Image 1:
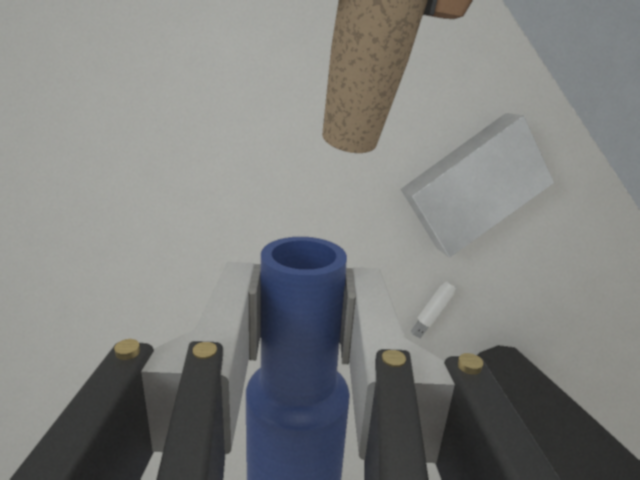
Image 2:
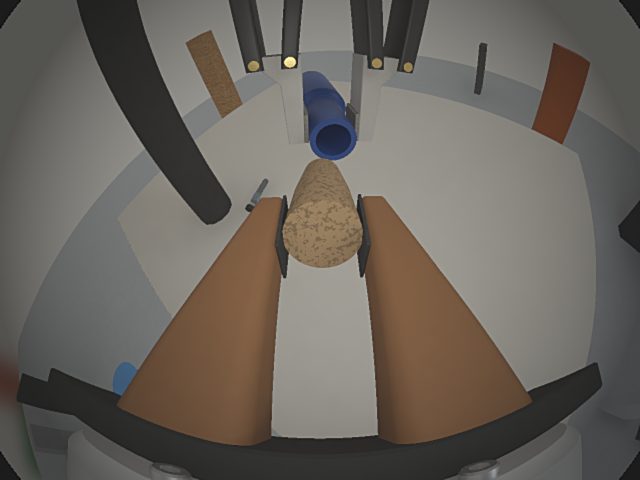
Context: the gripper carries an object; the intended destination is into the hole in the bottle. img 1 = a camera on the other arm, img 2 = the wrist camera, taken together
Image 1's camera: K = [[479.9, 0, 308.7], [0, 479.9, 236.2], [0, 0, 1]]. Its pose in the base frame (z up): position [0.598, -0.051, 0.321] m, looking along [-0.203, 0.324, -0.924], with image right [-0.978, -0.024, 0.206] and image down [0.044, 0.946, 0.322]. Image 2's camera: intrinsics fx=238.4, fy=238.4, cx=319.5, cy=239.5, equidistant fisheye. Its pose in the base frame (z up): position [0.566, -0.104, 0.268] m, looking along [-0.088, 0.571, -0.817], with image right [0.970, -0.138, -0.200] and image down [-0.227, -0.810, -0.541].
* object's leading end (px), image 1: (349,138)
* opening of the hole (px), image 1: (303,254)
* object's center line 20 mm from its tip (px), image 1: (369,53)
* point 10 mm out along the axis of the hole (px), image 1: (305,219)
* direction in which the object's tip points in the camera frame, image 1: [-0.16, 0.76, 0.63]
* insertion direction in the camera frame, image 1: [-0.04, 0.91, 0.41]
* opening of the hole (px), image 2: (333,140)
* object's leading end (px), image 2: (321,175)
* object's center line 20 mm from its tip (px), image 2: (322,197)
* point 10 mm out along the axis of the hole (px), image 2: (337,149)
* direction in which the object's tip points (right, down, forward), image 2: [0.00, -0.56, 0.83]
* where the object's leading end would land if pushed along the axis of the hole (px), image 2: (313,139)
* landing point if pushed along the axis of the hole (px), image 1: (340,257)

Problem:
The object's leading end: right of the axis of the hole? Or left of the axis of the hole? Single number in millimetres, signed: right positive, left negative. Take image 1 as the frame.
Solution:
9.5

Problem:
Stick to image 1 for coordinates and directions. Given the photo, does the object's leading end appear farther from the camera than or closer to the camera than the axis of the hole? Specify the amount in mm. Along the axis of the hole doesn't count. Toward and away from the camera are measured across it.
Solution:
0.6 mm closer

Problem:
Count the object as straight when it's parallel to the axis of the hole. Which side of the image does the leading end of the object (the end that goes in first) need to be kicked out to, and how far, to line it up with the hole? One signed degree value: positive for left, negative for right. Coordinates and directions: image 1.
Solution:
-7.2°

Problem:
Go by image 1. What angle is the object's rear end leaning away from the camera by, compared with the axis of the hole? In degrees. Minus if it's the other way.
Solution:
-14.9

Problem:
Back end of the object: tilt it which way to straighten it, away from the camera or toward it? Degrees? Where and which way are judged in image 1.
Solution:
Away from the camera, 14.9°

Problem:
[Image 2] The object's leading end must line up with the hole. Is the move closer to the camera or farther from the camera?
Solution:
farther
